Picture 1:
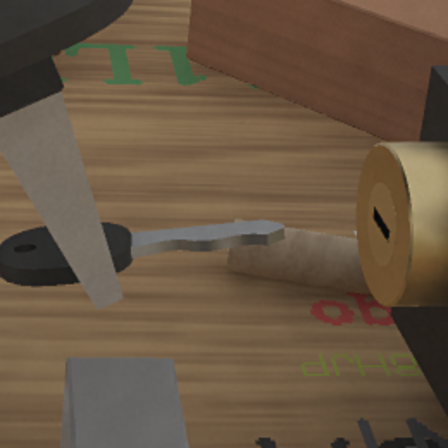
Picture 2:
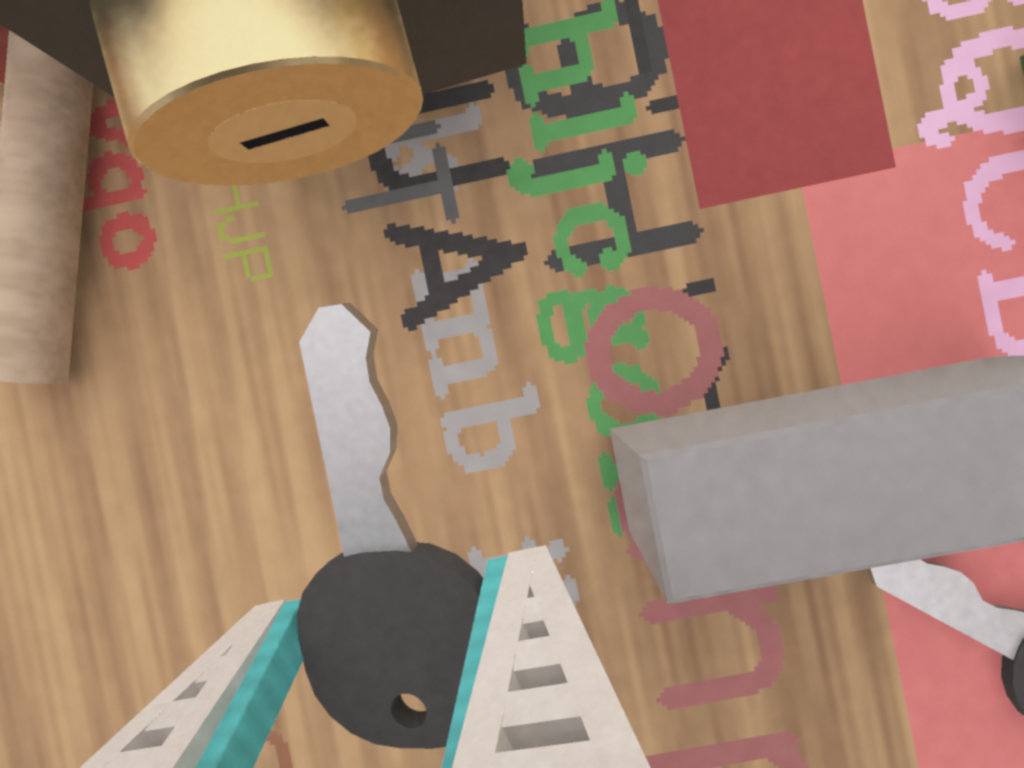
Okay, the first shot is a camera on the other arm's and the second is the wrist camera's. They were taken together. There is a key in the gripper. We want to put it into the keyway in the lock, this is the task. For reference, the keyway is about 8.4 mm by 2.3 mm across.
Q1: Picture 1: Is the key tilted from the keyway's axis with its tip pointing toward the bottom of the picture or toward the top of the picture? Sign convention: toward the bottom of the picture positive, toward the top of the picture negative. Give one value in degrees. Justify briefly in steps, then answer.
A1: Tip at [283, 230]
30 mm back along its center line: [102, 249]
If it were straight, that would be at [103, 234]
The difference has a component of 15.0 px toward the bottom of the picture
At about 6.2 px/mm, that's 15.0 / 6.2 = 2.4 mm
Its tail end leans asin(2.4 / 30) = 5° that way, so its tip points toward the top of the picture
Answer: -5
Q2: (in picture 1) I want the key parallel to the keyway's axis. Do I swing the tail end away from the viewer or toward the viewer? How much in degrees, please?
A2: 10° toward
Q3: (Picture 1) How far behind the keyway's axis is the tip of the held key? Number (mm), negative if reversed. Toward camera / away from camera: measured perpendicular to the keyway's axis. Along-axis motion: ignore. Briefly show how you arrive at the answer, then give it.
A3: Picture 1: tip at [283, 230], keyway at [381, 224]
Picture 2: tip at [334, 304], keyway at [285, 133]
Let g be the gap along the axis, d the offset away from picture 1's camera, and s the offset downward in picture 1
s ≈ 0.8 mm
In picture 1 it looks 16.0 mm out along the axis: 0.94 g + 0.33 d = 16.0
In picture 2 it looks 0.2 mm across the axis (right is positive): -0.71 d + 0.71 s = 0.2
Solving: g = 16.8 mm, d = 0.5 mm
Answer: 0.5
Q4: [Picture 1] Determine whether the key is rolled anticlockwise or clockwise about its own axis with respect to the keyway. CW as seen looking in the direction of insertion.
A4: Anticlockwise
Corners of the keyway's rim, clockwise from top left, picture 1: [374, 206], [390, 231], [388, 243], [372, 217]
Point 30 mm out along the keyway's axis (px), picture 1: [206, 227]
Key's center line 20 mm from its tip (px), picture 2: [373, 500]
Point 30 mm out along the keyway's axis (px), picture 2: [368, 436]
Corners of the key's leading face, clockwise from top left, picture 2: [318, 307], [327, 305], [349, 302], [341, 304]
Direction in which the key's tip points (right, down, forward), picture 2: [-0.16, -0.97, -0.17]
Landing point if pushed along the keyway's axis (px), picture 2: [288, 136]
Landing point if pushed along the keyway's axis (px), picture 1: [380, 229]
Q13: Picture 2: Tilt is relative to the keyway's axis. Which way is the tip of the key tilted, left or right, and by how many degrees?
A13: Right, 4 degrees
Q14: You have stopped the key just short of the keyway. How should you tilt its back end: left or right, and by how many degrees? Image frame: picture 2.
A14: Right, 4°
